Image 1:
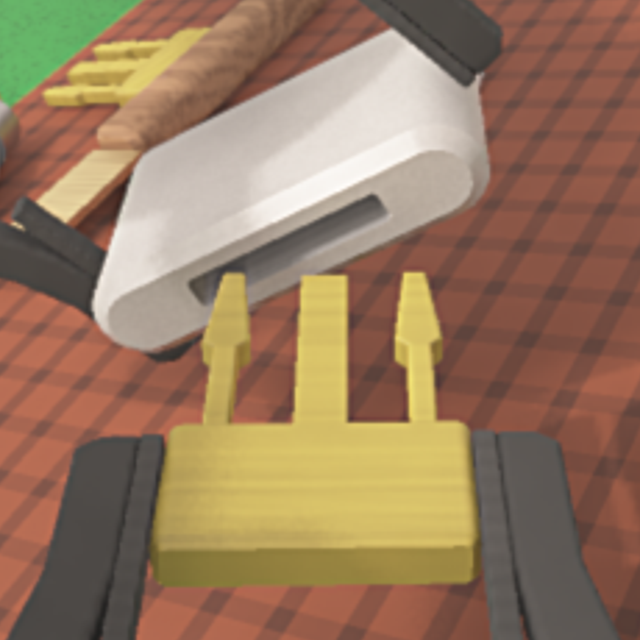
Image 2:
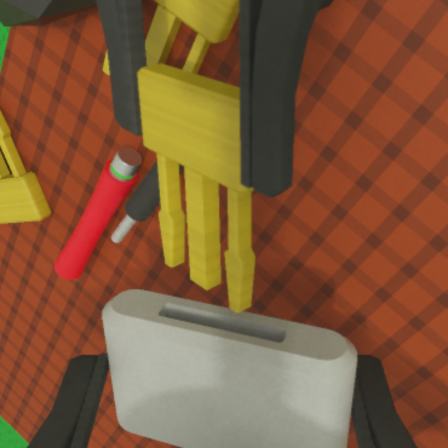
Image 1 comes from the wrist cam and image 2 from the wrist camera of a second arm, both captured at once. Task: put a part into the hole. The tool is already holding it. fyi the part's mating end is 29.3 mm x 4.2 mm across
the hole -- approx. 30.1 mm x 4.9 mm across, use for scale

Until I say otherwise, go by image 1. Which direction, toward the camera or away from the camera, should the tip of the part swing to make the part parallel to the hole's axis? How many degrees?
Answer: away, 0.7°

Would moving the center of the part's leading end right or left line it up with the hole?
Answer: left

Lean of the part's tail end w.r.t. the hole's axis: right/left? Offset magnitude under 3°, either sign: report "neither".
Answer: neither

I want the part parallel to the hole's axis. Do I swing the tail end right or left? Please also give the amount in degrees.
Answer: left, 1.1°

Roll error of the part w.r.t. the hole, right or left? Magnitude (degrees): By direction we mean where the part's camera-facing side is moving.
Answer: right, 29.2°

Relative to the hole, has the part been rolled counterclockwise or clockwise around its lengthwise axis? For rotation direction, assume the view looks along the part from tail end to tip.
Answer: clockwise
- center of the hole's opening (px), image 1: [287, 251]
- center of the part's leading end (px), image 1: [324, 286]
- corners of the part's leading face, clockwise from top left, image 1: [222, 274], [425, 272], [425, 298], [224, 300]
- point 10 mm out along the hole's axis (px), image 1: [282, 294]
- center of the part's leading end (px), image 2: [205, 282]
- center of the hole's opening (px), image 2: [221, 322]
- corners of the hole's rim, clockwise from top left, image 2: [165, 302], [288, 329], [282, 343], [156, 315]
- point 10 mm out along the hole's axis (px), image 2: [220, 286]
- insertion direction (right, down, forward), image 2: [0.00, 0.88, 0.48]
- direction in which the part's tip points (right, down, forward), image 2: [0.01, 0.89, 0.46]
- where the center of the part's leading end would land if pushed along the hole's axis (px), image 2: [206, 310]
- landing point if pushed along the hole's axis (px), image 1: [326, 251]

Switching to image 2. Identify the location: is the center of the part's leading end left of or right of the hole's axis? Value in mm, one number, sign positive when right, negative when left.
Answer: -3.3

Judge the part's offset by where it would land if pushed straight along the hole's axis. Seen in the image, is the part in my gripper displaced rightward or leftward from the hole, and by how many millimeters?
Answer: Leftward, 3.3 mm
